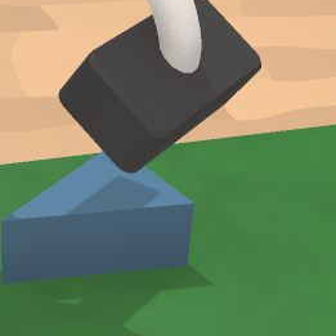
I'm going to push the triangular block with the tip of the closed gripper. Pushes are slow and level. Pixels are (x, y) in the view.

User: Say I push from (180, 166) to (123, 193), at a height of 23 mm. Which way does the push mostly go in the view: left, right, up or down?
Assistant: left

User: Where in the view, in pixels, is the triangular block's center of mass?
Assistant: (102, 218)

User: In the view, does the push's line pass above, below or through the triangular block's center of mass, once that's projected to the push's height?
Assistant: Through it

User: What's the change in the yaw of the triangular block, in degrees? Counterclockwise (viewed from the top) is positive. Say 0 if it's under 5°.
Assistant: 0
